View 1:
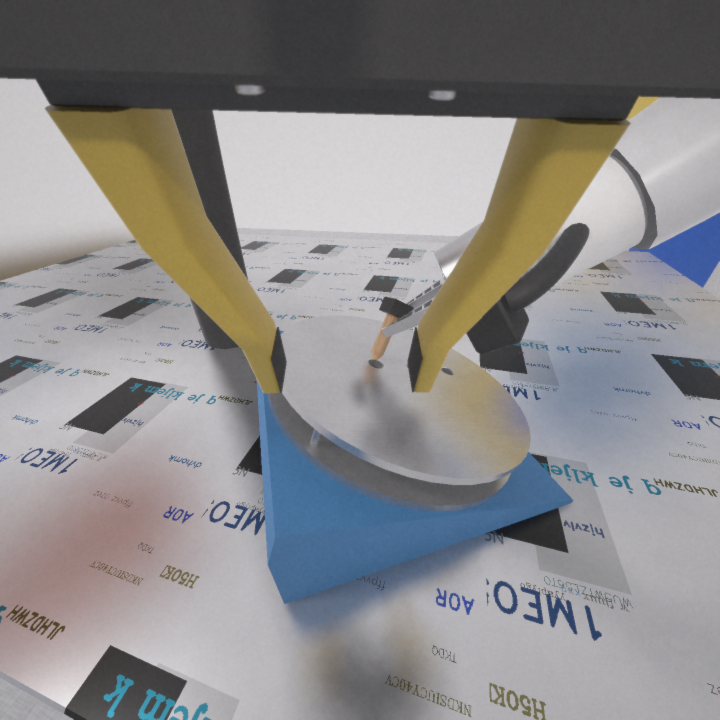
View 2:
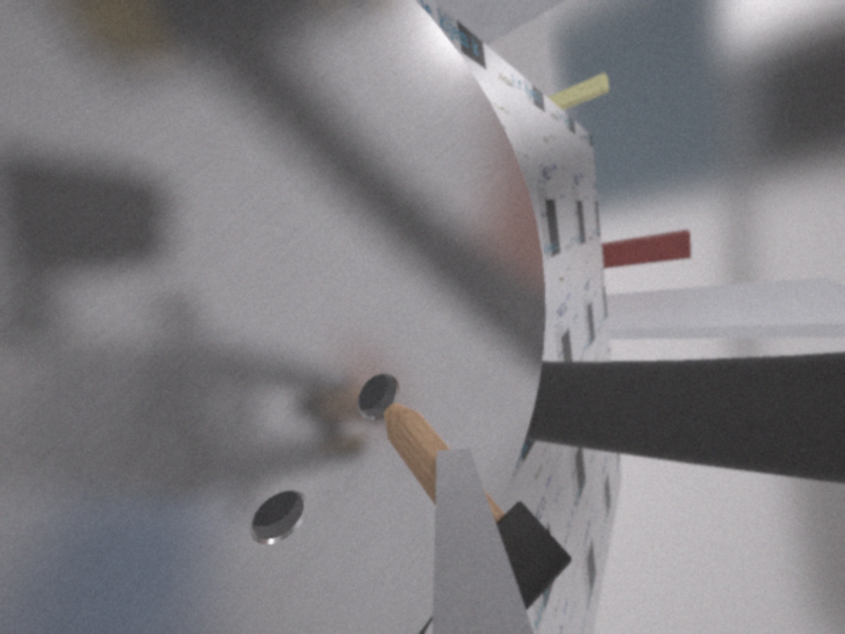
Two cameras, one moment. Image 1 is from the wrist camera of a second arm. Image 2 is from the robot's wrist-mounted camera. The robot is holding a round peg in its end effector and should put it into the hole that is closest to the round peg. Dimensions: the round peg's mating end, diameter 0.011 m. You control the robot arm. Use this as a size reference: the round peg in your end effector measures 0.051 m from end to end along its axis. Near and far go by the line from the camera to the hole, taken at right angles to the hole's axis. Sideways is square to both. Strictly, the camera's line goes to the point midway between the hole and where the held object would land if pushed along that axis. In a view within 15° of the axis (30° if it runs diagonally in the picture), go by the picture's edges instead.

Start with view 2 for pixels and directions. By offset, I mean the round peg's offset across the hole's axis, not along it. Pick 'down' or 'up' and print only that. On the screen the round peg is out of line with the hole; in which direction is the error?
down
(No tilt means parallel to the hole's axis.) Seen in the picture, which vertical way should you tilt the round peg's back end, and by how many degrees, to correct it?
Up, 14.9°
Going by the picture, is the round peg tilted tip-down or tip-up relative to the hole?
tip-up
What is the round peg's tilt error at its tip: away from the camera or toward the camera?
The tip is off by 15.4° toward the camera.
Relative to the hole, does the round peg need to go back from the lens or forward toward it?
Forward toward the lens, 5.5 mm.
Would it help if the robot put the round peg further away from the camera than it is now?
No
